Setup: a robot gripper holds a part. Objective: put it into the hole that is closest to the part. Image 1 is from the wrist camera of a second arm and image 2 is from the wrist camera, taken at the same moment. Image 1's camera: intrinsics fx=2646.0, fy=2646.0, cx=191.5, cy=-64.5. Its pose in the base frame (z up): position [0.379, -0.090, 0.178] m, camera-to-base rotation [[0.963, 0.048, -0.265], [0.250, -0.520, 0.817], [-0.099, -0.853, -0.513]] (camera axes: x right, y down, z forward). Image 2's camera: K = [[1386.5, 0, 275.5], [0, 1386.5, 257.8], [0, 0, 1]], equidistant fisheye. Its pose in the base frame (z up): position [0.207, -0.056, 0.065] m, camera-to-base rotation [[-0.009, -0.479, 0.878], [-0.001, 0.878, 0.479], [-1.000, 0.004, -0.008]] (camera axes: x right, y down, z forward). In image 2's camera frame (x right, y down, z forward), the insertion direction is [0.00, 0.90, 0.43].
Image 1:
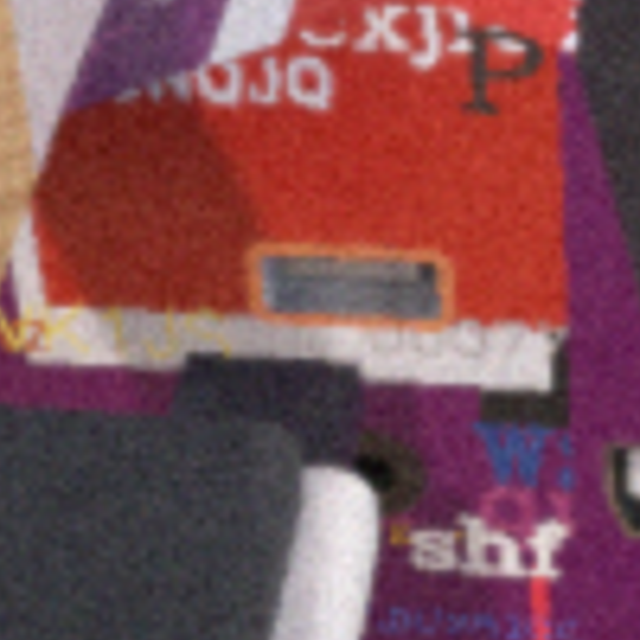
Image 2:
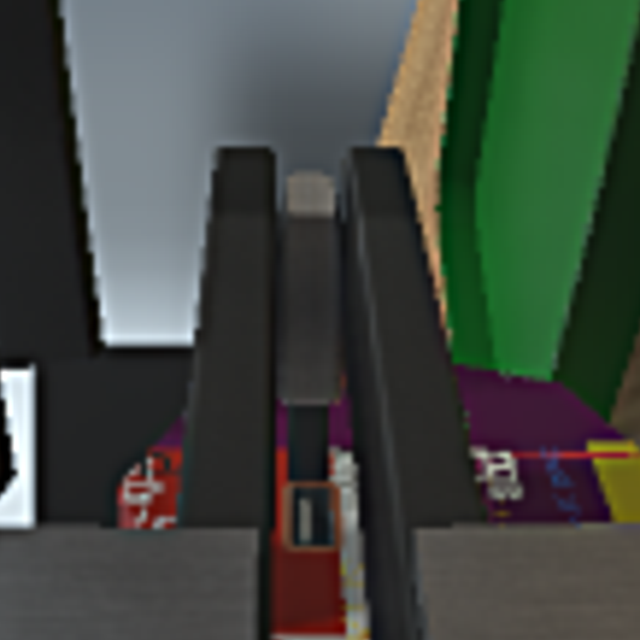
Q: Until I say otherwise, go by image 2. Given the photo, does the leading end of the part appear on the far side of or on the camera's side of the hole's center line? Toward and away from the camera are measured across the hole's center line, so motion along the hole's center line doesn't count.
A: Camera's side

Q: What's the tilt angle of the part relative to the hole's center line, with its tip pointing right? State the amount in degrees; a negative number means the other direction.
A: 0

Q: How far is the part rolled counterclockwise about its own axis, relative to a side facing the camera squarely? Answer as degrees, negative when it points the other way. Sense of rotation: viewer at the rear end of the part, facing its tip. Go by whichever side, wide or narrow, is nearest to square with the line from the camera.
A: +2

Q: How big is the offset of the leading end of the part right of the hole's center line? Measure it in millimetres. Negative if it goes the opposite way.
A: -1
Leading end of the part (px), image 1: [275, 379]
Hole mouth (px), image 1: [350, 287]
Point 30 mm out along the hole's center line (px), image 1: [279, 594]
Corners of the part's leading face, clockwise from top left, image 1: [186, 348], [362, 359], [365, 410], [192, 399]
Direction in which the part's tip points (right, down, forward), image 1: [0.20, -0.52, 0.83]
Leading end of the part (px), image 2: [307, 455]
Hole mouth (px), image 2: [312, 515]
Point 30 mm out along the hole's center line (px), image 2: [315, 300]
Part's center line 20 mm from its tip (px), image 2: [309, 304]
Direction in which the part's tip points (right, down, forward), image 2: [0.00, 0.90, 0.43]
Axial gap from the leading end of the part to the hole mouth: 11 mm
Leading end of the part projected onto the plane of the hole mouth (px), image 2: [306, 531]
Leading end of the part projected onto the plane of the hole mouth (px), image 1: [302, 275]

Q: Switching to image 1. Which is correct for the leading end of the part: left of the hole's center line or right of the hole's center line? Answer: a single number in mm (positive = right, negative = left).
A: -3

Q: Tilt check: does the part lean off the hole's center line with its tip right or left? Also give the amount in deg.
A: 0 degrees
